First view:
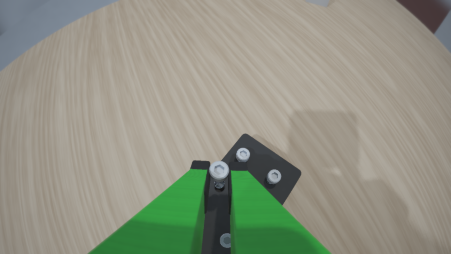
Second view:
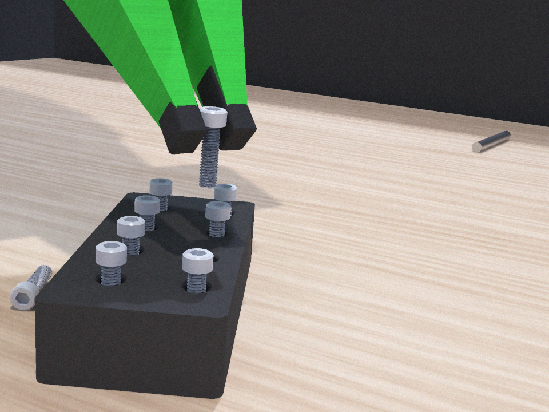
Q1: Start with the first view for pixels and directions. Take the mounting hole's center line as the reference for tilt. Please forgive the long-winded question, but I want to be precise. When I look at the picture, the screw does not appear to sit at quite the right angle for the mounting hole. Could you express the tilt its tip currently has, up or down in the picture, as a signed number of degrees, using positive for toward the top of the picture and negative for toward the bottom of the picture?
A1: -2°
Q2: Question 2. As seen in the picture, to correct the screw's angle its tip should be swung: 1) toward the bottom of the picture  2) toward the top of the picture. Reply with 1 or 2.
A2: 2
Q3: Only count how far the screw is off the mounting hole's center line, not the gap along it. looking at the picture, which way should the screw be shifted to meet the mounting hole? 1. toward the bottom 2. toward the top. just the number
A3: 2
